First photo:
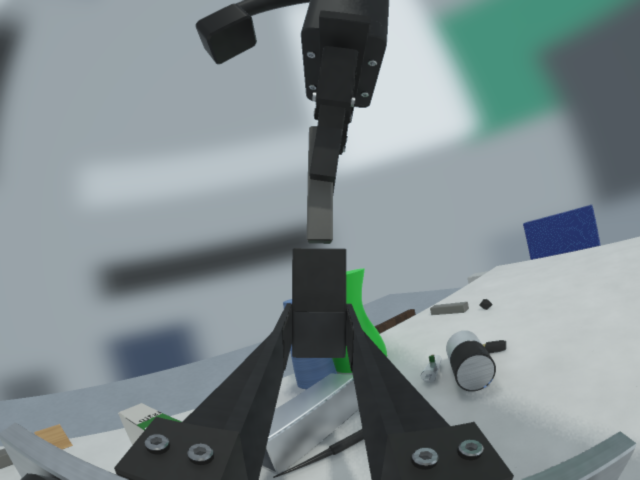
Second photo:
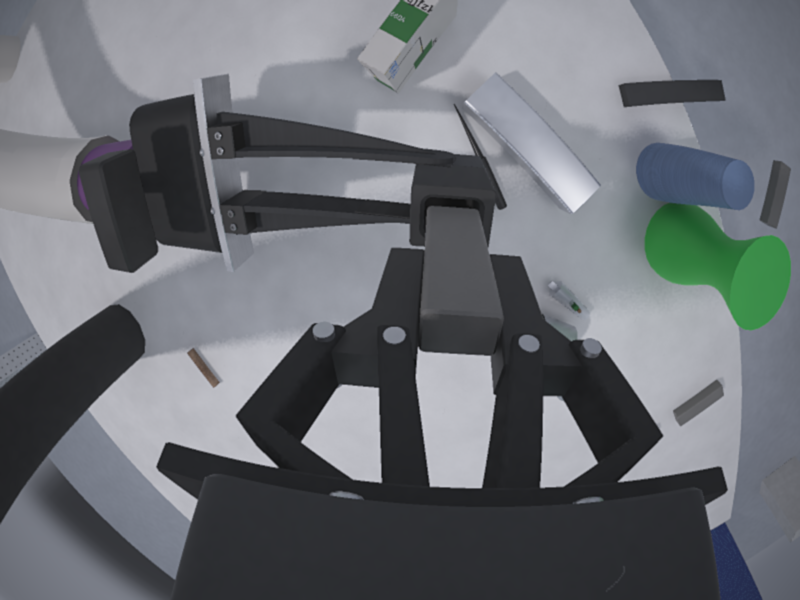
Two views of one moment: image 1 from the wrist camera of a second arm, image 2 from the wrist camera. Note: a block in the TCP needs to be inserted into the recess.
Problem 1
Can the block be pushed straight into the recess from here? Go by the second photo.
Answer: Yes. It's lined up and straight, so push it straight in.
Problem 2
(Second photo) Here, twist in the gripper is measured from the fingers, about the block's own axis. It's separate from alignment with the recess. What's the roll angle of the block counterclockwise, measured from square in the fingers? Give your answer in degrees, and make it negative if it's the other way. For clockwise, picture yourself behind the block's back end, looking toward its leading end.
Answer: 0
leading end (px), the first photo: (319,242)
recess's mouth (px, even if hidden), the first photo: (319,250)
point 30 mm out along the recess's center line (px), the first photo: (320,192)
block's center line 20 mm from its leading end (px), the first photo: (320,203)
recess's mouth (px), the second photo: (451,218)
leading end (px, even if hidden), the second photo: (452,223)
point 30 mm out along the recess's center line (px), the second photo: (454,258)
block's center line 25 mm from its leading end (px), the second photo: (454,257)
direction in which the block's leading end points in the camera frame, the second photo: [0.09, -0.58, 0.81]
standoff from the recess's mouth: 4.2 mm
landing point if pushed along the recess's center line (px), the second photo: (451,218)
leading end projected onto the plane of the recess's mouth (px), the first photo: (319,250)
